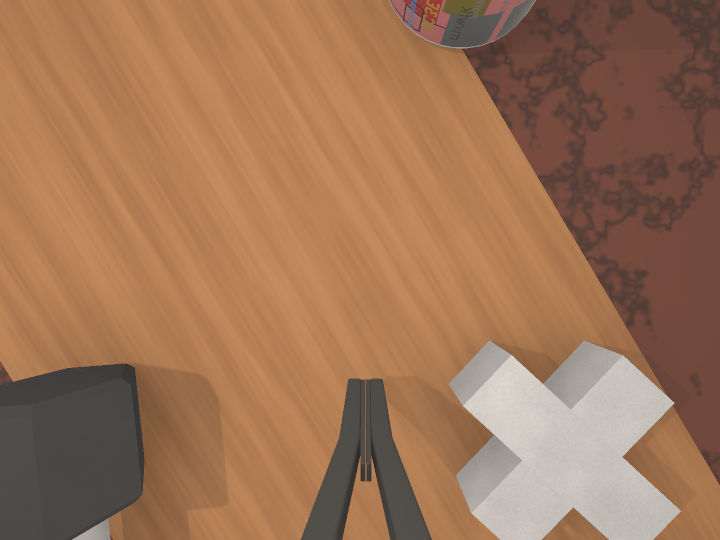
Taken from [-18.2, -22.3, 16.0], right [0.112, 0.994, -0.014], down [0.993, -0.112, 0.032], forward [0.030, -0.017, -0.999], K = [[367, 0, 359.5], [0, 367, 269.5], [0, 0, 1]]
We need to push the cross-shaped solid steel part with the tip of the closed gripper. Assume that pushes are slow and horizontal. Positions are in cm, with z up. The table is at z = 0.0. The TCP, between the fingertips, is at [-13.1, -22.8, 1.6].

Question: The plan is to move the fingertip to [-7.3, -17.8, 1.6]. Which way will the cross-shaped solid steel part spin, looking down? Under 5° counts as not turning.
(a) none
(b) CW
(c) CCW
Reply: c

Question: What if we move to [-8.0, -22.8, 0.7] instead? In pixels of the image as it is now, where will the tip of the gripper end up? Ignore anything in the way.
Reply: [378, 497]

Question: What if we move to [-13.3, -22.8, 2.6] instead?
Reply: [364, 391]

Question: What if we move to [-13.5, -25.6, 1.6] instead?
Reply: [296, 385]
